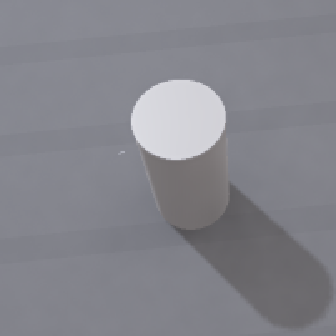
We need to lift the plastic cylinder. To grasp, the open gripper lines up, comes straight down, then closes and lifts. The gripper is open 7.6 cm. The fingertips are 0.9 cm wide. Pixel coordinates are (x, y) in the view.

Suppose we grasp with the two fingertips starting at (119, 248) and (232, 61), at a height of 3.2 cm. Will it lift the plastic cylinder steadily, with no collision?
Yes.
